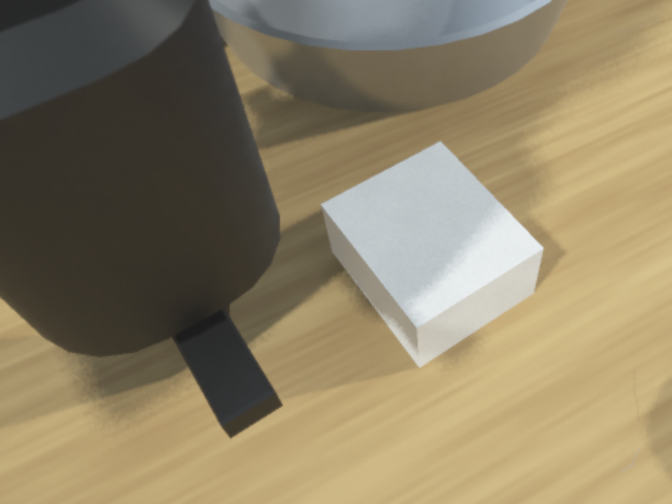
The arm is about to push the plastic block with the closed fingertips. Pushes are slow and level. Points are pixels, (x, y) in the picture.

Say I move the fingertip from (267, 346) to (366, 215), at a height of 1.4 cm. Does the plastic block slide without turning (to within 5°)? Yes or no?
No
